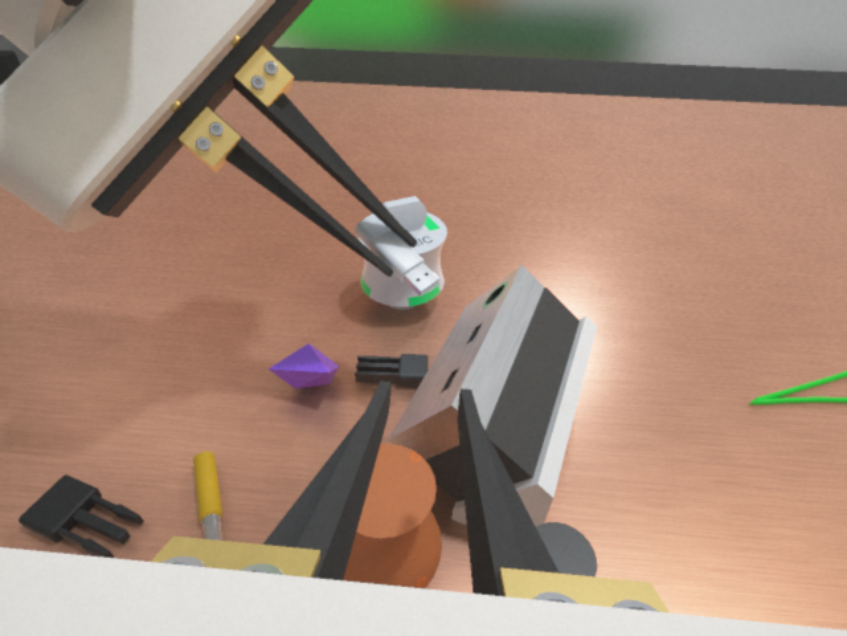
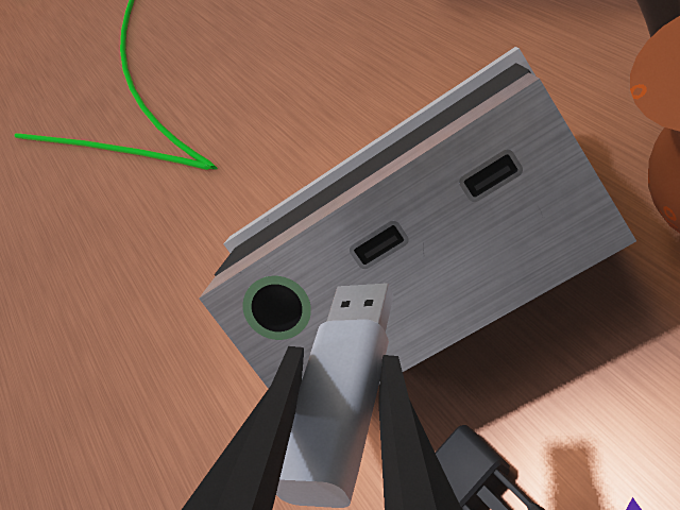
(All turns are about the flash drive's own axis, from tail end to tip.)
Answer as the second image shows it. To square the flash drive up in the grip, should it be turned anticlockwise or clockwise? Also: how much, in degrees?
clockwise, 22 deg
